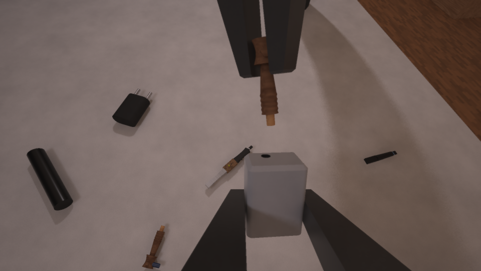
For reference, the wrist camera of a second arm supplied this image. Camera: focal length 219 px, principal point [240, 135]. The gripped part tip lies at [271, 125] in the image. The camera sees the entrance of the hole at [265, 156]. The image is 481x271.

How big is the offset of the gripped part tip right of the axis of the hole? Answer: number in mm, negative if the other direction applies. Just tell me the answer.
1.9

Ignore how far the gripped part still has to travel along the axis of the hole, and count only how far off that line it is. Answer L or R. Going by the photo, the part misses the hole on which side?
R

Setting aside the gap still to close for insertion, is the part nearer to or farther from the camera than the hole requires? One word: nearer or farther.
farther

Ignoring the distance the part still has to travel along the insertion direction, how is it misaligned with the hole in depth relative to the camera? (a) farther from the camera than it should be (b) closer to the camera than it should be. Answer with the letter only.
a

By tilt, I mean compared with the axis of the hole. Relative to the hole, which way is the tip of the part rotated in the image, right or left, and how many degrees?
Right, 7.3 degrees

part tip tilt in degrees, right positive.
7.3

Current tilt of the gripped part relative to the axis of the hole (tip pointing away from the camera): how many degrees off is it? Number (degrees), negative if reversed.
-2.8
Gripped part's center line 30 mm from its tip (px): [265, 60]
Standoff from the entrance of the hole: 13.9 mm
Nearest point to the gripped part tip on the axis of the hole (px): [266, 128]
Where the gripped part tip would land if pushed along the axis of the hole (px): [269, 151]
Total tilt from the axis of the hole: 7.8°
